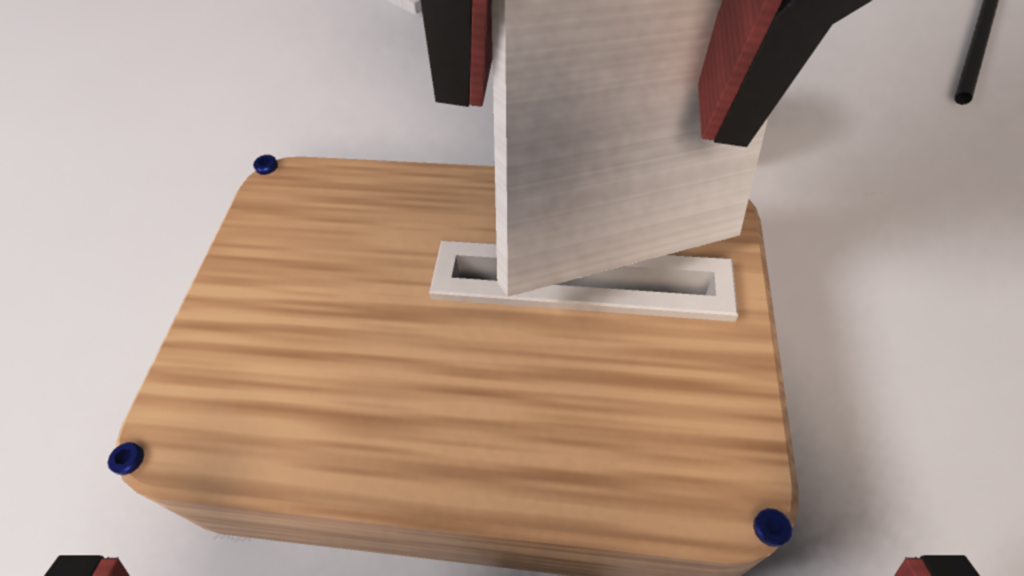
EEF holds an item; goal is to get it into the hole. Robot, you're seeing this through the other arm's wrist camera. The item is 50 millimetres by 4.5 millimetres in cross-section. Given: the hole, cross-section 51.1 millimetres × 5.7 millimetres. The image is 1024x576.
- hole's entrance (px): (581, 274)
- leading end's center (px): (625, 258)
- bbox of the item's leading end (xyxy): [497, 225, 739, 297]
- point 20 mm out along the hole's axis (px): (586, 206)
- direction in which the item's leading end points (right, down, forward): [0.00, 0.82, 0.58]
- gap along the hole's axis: 6.0 mm
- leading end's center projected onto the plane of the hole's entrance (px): (622, 277)

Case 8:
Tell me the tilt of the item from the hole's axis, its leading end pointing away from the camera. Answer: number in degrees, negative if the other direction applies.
-20

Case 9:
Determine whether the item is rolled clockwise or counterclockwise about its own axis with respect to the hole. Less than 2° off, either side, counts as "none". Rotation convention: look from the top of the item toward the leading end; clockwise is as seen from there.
counterclockwise

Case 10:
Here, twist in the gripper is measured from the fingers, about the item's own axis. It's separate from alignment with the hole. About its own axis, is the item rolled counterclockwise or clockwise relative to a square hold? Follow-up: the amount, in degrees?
counterclockwise, 29°
